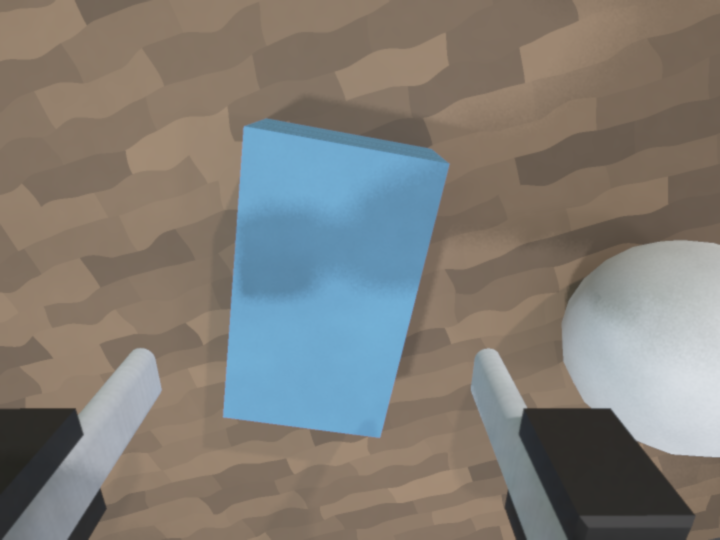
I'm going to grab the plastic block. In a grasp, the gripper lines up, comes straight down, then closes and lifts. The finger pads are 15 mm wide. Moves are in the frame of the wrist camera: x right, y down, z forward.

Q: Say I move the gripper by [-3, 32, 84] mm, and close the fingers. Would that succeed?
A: No.

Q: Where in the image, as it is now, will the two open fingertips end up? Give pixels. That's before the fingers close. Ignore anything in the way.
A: [240, 397] and [418, 397]

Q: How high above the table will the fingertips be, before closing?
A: 8 mm

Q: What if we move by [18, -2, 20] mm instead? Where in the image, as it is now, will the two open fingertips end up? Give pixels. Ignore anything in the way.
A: [248, 349] and [513, 349]

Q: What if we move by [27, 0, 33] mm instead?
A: [286, 347] and [526, 347]
